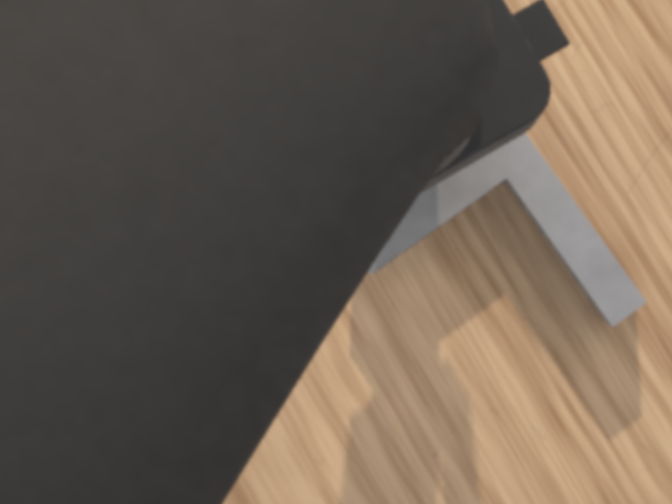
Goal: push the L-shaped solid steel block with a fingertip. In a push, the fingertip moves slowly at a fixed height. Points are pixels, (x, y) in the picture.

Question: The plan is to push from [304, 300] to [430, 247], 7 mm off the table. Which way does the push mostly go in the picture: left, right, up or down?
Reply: right

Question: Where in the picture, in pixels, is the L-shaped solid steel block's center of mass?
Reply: [503, 217]

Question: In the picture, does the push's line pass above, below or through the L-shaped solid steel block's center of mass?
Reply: Through it

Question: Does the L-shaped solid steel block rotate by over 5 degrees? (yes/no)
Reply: no
